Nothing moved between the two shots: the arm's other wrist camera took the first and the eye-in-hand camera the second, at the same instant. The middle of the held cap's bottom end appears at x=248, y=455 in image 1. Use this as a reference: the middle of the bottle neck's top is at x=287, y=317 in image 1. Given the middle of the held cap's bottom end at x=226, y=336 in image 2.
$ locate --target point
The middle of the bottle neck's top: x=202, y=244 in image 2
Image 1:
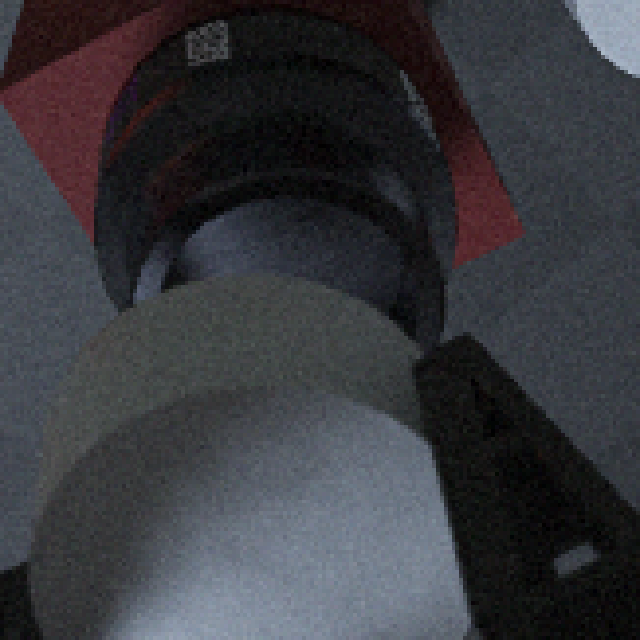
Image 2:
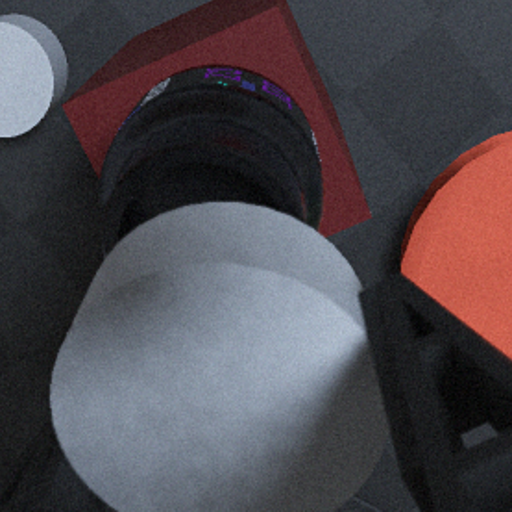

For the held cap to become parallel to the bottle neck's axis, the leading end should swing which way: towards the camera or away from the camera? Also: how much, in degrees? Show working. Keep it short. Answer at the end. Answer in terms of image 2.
Leading end at x=226, y=336
10 mm back along its center line: x=223, y=374
If it were straight, that would be at x=223, y=376
The difference has a component of 1.4 px towards the camera
At about 6.79 px/mm, that's 1.4 / 6.79 = 0.2 mm
Its rear end leans asin(0.2 / 10) = 1° that way, so its leading end points away from the camera
So: Towards, 1°
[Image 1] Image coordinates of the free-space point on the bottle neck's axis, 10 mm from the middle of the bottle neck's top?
x=293, y=360
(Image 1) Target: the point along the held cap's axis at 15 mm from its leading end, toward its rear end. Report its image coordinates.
x=254, y=548
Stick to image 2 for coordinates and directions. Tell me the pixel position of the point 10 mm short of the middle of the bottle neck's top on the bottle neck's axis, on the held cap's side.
x=197, y=269
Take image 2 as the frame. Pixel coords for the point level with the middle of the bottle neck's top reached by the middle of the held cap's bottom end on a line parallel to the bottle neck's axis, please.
x=234, y=249
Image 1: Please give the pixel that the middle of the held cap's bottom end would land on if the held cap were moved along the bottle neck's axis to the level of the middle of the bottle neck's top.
x=237, y=313
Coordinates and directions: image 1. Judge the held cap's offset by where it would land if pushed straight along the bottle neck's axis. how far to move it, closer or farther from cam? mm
farther, 1.0 mm
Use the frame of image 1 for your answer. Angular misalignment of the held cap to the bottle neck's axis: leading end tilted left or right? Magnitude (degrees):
0°
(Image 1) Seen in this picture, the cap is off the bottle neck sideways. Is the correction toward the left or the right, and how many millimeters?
Toward the right, 5.4 mm
